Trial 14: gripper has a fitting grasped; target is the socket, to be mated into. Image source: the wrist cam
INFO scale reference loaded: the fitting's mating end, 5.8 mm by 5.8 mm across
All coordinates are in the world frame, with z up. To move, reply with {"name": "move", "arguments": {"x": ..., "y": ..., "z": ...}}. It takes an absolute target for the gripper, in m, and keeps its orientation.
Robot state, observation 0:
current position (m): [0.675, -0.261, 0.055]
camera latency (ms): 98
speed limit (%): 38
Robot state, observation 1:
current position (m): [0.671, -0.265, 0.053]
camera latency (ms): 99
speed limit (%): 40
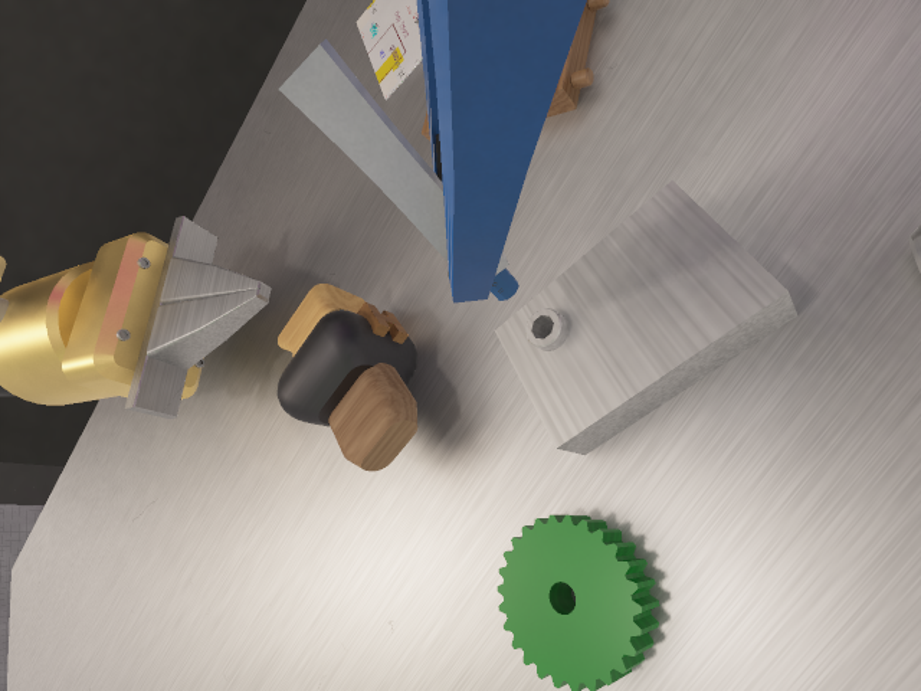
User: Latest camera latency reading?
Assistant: 99 ms

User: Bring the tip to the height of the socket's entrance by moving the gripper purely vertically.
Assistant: {"name": "move", "arguments": {"x": 0.671, "y": -0.265, "z": 0.034}}

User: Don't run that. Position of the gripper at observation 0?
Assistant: [0.675, -0.261, 0.055]

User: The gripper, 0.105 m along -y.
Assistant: {"name": "move", "arguments": {"x": 0.671, "y": -0.370, "z": 0.053}}
